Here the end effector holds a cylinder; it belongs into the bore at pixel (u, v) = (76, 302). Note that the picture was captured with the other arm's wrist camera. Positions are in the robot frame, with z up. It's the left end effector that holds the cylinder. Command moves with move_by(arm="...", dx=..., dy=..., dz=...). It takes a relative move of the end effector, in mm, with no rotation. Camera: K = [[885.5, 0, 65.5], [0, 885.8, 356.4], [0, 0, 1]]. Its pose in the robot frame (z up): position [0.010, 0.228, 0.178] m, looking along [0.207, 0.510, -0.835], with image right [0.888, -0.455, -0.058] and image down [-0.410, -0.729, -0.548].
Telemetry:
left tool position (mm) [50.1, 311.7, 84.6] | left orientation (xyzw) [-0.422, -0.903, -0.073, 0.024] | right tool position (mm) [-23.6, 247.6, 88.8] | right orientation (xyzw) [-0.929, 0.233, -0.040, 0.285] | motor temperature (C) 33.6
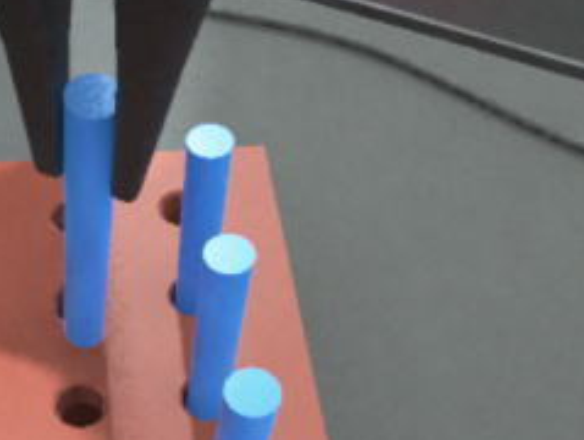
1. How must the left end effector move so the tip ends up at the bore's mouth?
move_by(arm="left", dx=2.3, dy=8.3, dz=-1.8)
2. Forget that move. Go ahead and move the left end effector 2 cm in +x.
move_by(arm="left", dx=20.0, dy=0.0, dz=0.0)
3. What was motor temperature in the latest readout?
33.6 C
